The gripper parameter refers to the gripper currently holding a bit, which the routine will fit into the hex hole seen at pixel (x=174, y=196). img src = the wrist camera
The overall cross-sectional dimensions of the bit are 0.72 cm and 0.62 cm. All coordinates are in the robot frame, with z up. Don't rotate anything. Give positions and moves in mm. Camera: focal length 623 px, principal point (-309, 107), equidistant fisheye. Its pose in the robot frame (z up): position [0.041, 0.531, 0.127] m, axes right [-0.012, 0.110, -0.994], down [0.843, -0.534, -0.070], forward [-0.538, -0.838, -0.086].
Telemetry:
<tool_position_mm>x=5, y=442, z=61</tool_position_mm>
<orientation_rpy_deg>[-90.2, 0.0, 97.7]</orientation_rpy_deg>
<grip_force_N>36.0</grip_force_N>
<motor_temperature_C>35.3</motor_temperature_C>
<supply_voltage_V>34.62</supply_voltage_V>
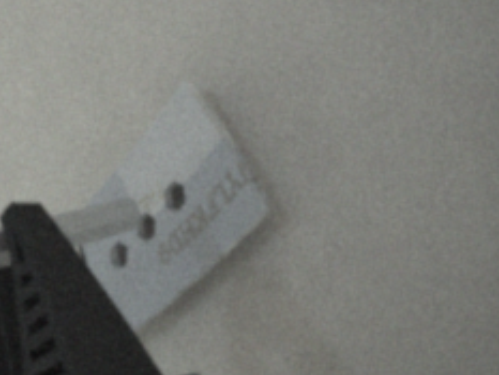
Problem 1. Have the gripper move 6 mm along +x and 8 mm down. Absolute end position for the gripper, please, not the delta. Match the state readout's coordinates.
x=11, y=442, z=53
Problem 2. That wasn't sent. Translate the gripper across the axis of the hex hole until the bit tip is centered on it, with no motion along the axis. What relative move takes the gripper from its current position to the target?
x=-4, y=-1, z=0
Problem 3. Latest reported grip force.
36.0 N
